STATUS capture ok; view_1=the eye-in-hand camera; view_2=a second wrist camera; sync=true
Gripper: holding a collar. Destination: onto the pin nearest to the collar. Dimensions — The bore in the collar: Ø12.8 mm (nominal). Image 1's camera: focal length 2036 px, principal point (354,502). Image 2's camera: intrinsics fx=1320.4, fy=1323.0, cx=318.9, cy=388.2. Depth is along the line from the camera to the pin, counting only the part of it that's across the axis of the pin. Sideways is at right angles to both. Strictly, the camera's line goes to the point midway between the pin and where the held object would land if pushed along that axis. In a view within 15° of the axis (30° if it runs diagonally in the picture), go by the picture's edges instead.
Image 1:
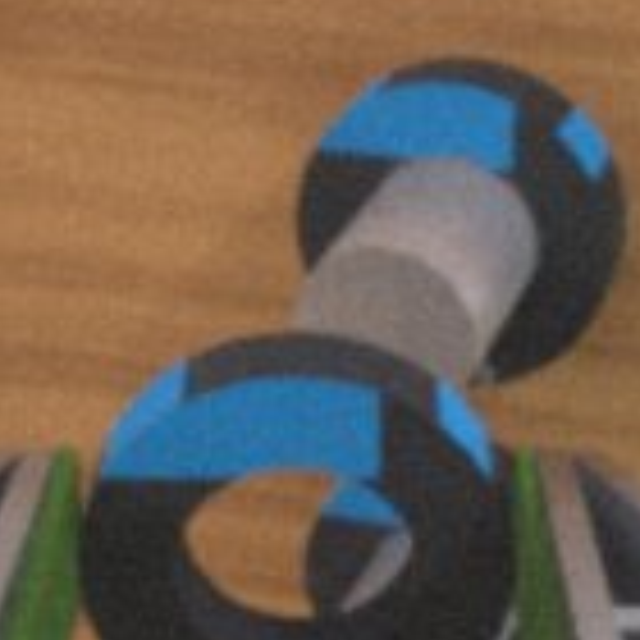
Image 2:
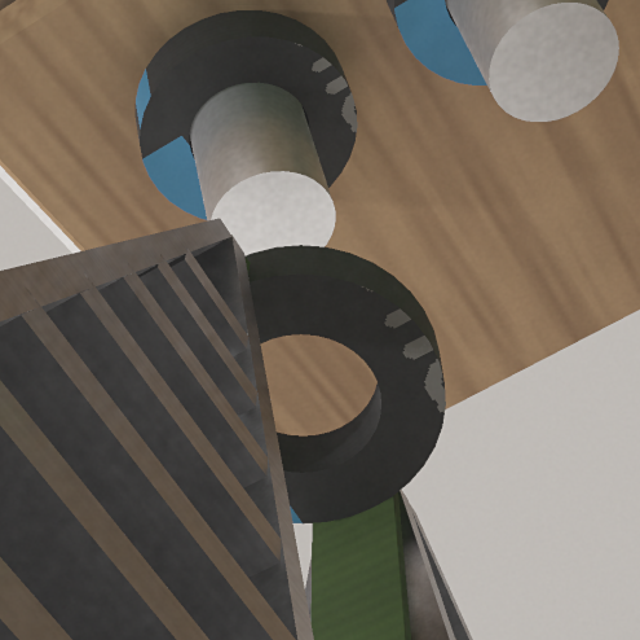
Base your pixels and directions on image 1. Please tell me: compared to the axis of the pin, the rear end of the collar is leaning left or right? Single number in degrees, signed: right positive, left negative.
14.7

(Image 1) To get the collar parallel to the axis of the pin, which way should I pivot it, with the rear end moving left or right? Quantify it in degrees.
14.7 degrees left

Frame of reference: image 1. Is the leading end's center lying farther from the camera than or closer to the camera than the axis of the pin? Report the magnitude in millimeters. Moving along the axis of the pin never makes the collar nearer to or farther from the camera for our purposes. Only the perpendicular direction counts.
1.2 mm closer

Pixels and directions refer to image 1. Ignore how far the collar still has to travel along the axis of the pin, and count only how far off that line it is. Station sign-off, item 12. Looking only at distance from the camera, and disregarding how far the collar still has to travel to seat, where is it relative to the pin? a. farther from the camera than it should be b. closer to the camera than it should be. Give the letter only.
b

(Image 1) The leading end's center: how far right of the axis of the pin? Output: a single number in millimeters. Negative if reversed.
2.0

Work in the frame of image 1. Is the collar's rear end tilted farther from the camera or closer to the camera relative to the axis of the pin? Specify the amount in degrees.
10.9 degrees closer

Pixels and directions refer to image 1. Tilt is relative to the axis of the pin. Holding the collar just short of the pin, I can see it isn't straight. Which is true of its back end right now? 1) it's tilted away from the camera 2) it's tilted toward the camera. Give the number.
2

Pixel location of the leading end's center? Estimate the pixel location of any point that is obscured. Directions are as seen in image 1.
(299,519)

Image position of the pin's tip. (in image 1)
(384,335)

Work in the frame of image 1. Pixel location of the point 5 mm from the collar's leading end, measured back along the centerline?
(297,567)

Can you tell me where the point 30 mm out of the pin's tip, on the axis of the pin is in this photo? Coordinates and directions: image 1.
(212,583)

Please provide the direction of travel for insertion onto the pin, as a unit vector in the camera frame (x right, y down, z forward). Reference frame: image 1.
[0.31, -0.50, 0.81]

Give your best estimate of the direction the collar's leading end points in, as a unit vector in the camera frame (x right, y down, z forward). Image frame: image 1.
[0.00, -0.50, 0.87]

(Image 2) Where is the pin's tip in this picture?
(273,224)

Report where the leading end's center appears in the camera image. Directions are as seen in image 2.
(302,370)

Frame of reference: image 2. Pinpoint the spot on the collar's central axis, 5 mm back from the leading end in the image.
(301,400)

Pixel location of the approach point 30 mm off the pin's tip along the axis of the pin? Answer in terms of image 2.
(332,447)

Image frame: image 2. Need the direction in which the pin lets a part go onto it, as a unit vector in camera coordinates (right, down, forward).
[-0.18, -0.69, 0.70]

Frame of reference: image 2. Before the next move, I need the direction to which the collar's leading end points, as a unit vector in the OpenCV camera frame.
[0.00, -0.50, 0.87]

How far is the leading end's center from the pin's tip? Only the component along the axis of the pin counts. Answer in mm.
22.7 mm

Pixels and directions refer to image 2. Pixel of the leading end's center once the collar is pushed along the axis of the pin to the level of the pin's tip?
(260,209)

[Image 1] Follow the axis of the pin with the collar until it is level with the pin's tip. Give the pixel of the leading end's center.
(417,339)

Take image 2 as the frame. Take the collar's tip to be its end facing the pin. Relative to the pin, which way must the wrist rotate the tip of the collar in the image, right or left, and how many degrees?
Left, 7.6 degrees

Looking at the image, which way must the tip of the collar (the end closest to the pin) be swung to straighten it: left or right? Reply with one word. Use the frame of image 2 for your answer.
left
